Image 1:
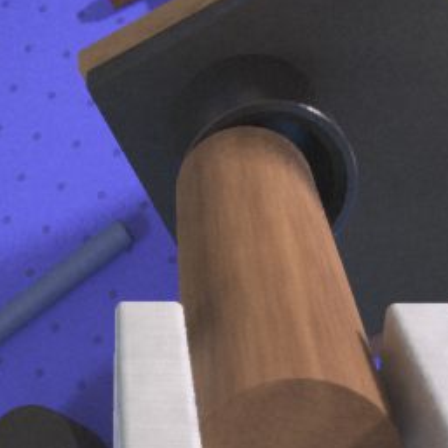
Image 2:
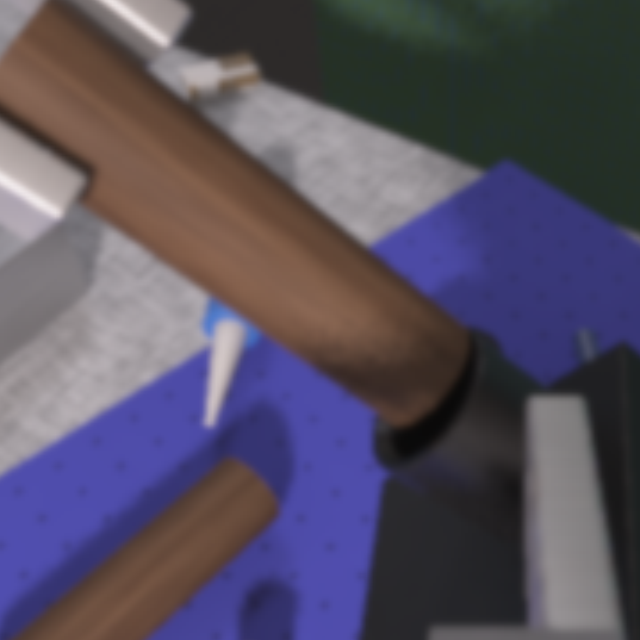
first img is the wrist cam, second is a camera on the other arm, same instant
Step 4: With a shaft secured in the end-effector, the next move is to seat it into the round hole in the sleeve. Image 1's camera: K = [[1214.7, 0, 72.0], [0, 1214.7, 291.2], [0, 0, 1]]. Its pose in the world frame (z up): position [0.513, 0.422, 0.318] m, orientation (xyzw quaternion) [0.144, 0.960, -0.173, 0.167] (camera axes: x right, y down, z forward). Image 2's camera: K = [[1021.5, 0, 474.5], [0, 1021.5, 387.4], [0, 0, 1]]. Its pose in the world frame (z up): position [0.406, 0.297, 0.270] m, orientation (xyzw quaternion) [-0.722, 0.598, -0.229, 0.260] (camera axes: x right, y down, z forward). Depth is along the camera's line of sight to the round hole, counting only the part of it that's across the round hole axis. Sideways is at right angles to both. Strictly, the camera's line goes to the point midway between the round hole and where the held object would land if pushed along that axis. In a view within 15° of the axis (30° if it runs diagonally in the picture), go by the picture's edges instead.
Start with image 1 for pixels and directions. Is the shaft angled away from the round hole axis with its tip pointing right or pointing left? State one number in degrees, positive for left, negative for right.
-2
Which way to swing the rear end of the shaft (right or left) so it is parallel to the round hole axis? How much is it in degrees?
Right, 2°
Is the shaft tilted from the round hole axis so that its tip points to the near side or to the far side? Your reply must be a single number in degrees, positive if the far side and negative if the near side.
+1
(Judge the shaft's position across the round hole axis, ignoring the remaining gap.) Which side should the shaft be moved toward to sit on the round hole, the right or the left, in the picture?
right
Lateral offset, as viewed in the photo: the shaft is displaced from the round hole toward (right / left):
Left
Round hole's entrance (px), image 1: (267, 187)
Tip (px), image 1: (244, 192)
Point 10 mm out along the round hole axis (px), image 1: (275, 207)
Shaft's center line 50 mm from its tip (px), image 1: (265, 312)
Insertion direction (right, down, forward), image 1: [0.02, -0.42, 0.91]
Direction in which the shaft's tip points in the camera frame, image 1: [0.07, -0.42, 0.90]
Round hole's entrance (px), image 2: (423, 397)
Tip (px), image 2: (424, 371)
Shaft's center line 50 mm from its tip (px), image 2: (221, 218)
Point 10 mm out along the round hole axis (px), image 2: (386, 372)
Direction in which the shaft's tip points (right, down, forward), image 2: [0.69, 0.53, 0.49]
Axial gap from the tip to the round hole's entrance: 0.2 cm
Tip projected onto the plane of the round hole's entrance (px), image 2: (433, 377)
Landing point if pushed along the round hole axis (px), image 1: (242, 187)
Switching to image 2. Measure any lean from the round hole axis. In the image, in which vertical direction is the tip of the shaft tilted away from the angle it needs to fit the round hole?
Down
